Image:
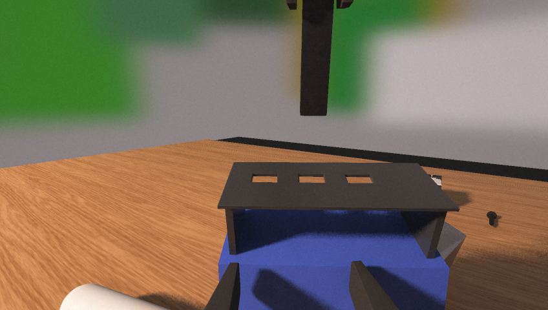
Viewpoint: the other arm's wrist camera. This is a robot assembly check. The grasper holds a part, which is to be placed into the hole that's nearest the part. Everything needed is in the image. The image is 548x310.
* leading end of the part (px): (312, 113)
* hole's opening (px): (311, 177)
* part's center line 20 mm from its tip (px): (315, 62)
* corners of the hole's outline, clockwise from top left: (298, 173), (323, 173), (325, 182), (299, 182)
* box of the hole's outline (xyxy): [298, 173, 325, 182]
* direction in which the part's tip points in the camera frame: [0.01, 0.91, 0.42]
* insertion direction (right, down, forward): [0.01, 0.91, 0.42]
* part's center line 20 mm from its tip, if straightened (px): (315, 62)
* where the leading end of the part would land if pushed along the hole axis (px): (310, 176)

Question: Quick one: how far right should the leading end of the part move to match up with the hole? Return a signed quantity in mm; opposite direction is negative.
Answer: +0.8

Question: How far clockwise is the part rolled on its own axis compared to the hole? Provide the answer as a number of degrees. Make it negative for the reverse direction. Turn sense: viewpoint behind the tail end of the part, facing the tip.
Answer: +1

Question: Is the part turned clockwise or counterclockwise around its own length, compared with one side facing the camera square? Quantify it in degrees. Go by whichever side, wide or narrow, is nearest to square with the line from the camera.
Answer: counterclockwise, 4°
